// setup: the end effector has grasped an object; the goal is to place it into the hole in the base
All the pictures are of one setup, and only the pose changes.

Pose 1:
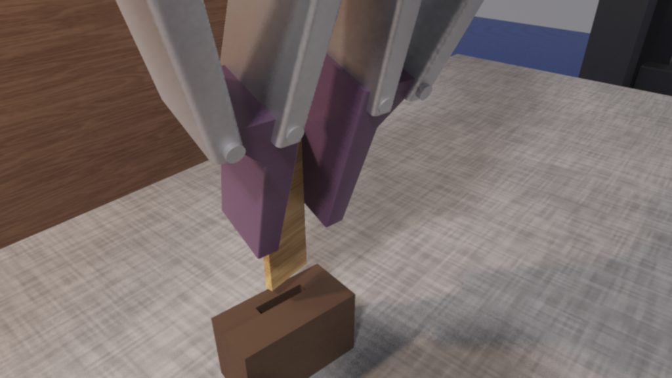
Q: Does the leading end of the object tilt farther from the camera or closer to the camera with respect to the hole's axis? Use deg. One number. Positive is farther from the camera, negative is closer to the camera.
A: 0
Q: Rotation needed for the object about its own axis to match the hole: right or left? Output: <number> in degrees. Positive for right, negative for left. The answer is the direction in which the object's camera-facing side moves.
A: -13
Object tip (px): (287, 275)

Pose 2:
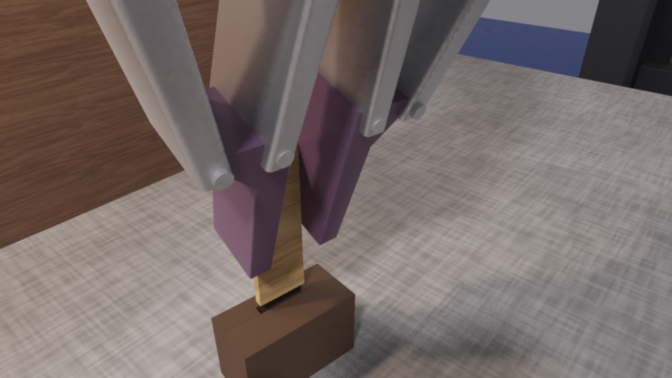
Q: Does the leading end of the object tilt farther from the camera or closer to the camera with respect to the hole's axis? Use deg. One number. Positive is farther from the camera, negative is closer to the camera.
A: 0
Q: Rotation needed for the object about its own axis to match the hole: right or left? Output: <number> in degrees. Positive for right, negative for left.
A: 0
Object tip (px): (280, 292)

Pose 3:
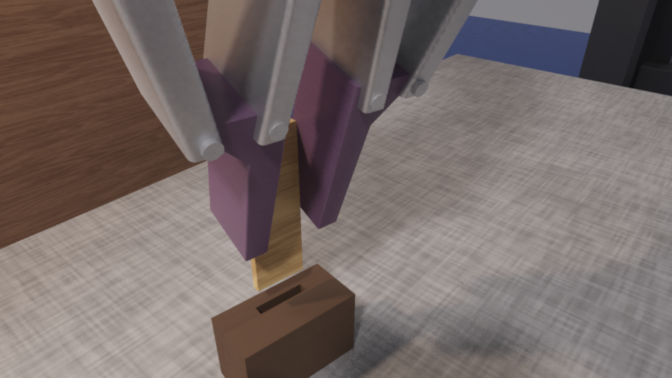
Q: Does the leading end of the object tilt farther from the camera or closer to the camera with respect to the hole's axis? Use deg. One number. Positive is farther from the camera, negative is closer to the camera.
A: 0
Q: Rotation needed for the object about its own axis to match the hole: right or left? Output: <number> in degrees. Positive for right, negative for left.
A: 0
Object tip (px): (279, 278)

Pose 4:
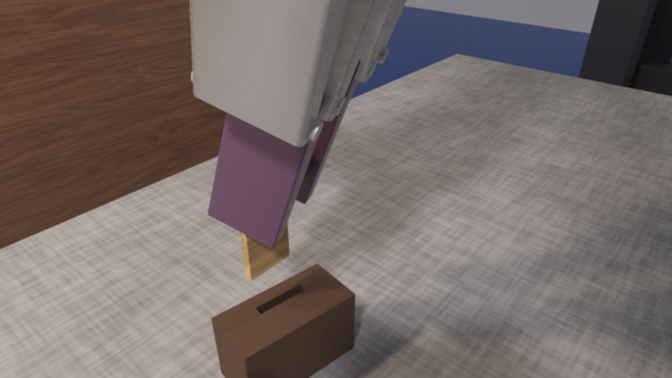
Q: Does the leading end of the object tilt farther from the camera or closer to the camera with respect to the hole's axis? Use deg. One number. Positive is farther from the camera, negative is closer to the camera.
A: 0
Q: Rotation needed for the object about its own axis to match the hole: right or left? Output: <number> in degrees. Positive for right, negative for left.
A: -11
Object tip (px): (268, 266)

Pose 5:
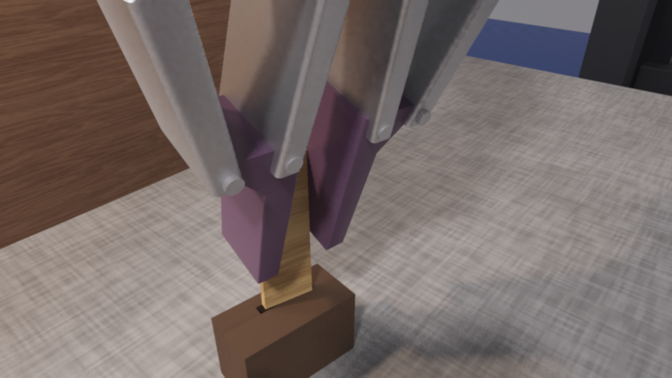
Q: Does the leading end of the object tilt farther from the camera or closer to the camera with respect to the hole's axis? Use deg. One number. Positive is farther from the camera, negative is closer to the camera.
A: -1
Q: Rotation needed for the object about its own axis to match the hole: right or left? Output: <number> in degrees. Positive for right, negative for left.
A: 8
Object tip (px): (287, 297)

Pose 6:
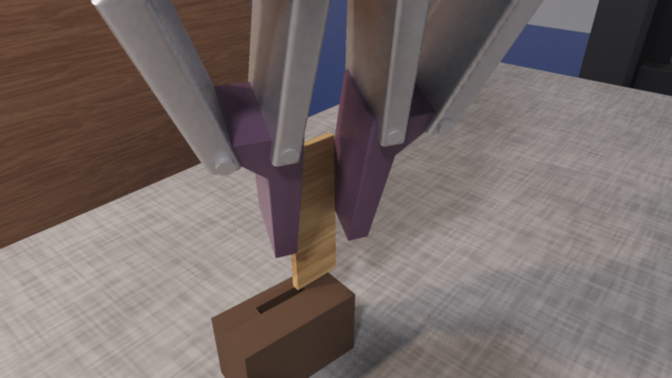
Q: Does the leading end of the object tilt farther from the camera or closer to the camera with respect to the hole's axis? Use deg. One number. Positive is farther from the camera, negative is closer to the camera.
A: 2
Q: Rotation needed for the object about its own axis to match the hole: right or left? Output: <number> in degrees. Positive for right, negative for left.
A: -2
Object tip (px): (315, 276)

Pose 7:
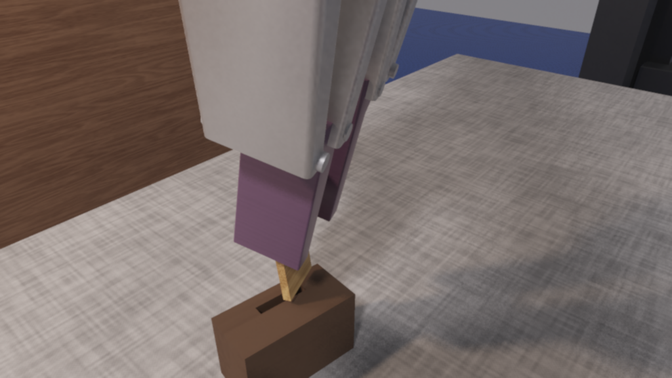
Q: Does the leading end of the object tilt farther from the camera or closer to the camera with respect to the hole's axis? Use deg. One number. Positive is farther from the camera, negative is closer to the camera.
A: 1
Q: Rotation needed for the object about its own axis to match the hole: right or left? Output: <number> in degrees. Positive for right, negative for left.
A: -30
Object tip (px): (298, 283)

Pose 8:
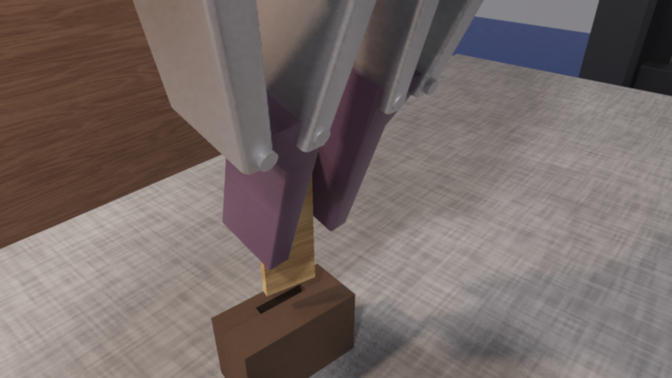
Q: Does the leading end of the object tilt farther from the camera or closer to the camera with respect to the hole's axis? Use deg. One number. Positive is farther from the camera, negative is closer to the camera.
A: 0
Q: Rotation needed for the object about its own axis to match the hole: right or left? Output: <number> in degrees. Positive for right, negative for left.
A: 8
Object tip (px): (289, 284)
